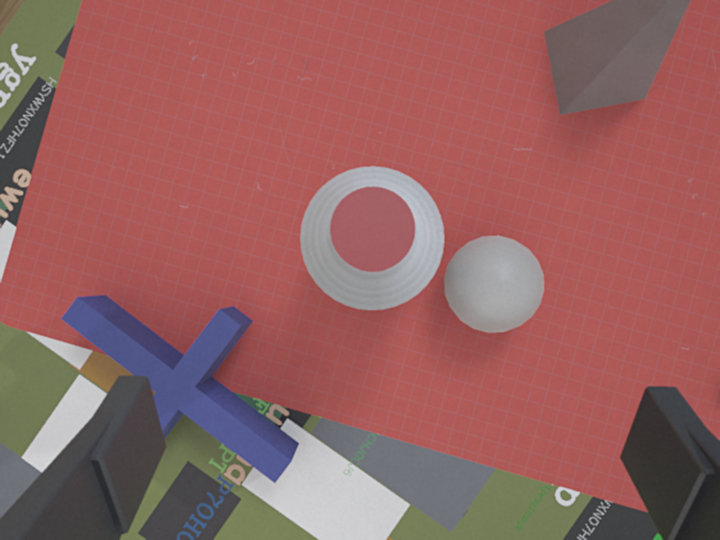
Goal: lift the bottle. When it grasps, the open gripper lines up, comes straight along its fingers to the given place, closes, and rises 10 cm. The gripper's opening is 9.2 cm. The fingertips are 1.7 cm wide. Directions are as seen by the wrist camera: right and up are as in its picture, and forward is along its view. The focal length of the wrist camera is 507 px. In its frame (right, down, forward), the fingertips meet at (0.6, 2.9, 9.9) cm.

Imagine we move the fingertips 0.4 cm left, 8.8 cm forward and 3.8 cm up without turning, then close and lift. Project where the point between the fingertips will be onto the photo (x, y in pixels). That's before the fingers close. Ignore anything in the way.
(366, 245)

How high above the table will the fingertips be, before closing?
11.0 cm

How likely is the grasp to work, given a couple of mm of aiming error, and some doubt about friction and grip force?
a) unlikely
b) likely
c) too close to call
b
